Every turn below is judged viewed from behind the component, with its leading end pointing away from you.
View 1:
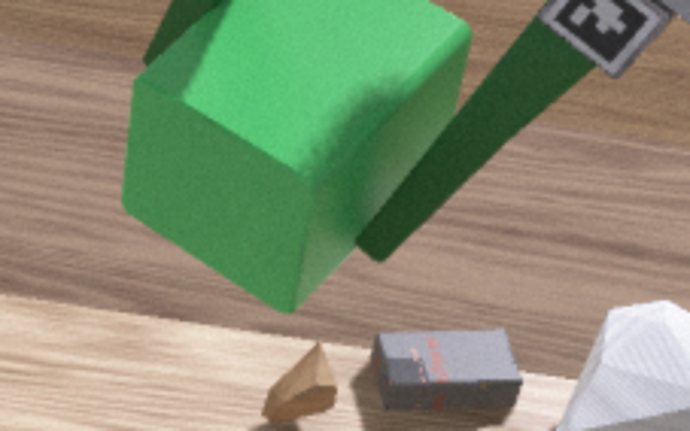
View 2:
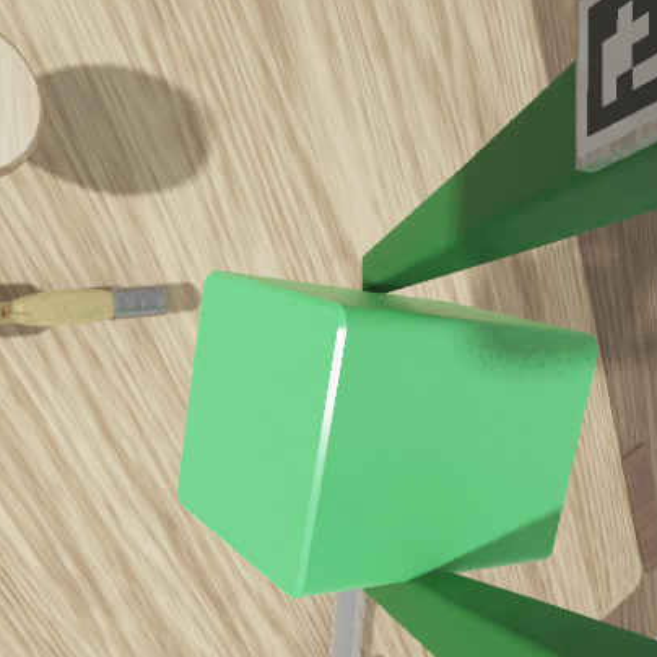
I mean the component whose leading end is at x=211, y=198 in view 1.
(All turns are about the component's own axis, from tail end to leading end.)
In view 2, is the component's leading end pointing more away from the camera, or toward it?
Away
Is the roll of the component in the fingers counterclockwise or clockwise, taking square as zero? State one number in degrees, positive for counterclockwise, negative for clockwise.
-15
